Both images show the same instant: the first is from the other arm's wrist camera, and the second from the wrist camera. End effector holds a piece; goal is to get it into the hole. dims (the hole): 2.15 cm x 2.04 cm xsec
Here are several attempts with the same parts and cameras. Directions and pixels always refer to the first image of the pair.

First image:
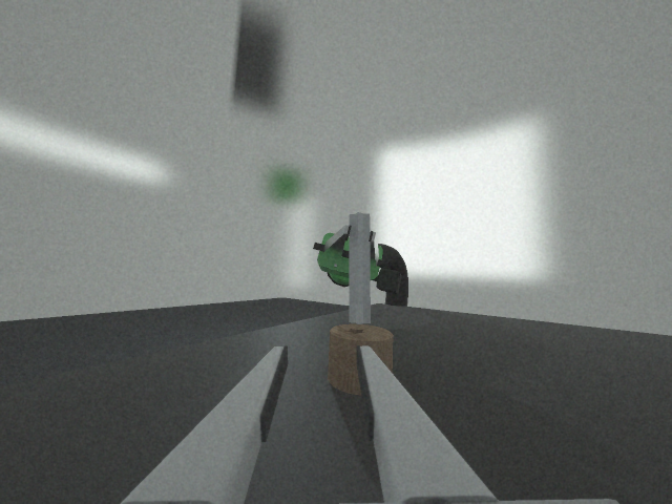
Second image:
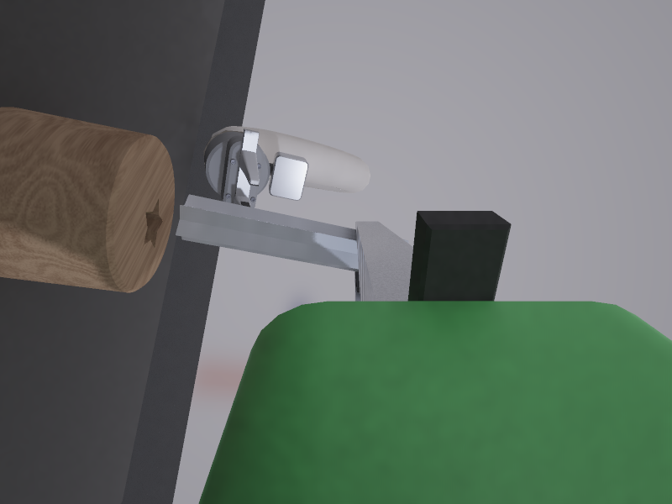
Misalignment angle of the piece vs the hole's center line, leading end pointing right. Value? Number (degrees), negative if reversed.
+2
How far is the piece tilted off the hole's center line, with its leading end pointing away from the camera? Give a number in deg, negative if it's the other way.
+1
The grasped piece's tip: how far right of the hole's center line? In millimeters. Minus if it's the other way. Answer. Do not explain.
+3.5
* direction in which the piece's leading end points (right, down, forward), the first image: [-0.01, 1.00, -0.09]

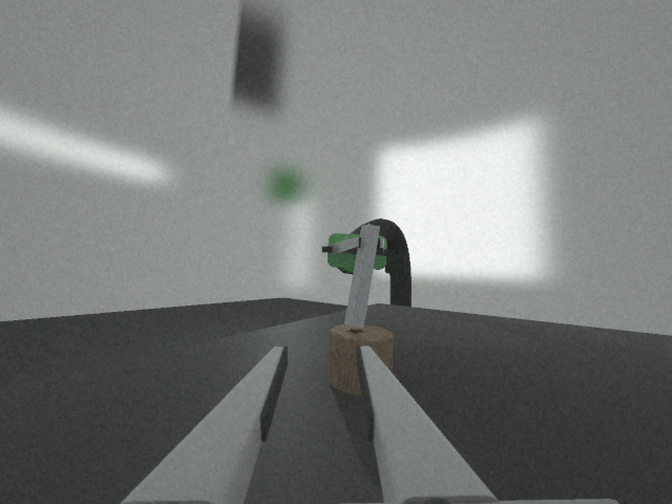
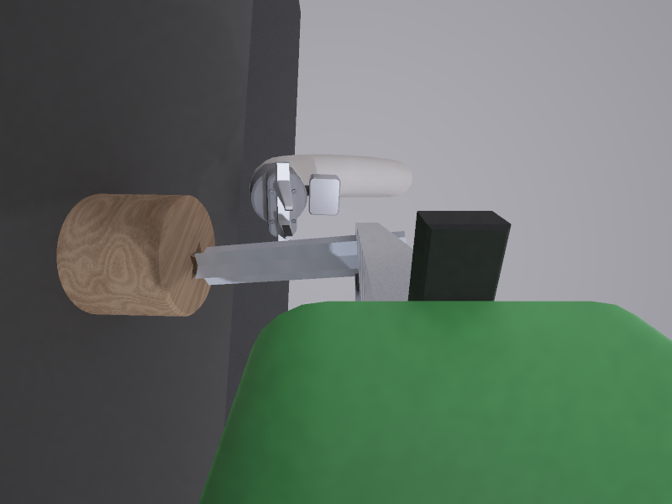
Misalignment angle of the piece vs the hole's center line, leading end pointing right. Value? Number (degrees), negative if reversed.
-8
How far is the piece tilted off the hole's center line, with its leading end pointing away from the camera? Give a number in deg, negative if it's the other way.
-7
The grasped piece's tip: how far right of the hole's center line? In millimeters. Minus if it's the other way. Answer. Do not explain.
-1.3
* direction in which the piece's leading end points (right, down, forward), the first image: [-0.19, 0.96, -0.20]

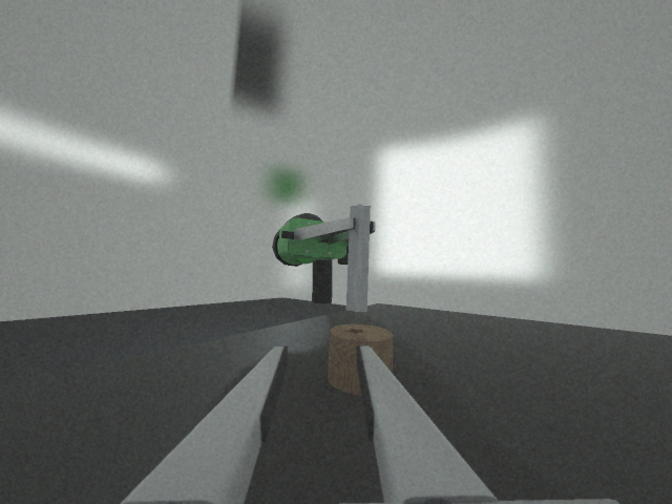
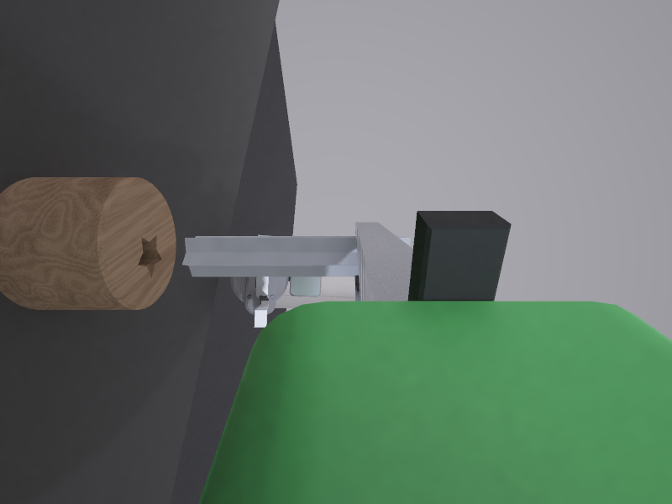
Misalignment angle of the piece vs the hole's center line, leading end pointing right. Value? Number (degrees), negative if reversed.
0
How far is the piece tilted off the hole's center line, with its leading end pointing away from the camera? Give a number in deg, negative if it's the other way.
0
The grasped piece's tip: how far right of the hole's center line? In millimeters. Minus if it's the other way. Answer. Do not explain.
0.0
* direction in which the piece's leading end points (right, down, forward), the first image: [-0.04, 0.99, -0.10]
